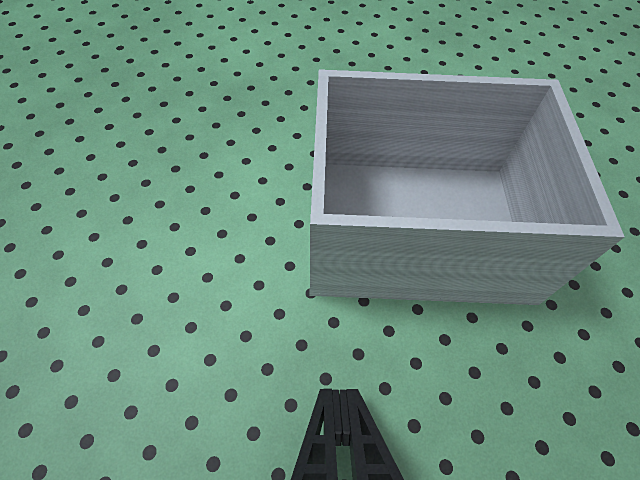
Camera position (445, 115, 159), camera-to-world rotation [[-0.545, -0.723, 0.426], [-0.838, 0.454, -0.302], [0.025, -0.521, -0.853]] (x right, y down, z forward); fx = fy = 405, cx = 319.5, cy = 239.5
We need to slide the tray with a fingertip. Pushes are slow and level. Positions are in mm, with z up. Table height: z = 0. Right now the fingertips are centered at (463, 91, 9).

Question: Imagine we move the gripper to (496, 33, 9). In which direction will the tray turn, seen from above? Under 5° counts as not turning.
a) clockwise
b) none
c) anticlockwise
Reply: b
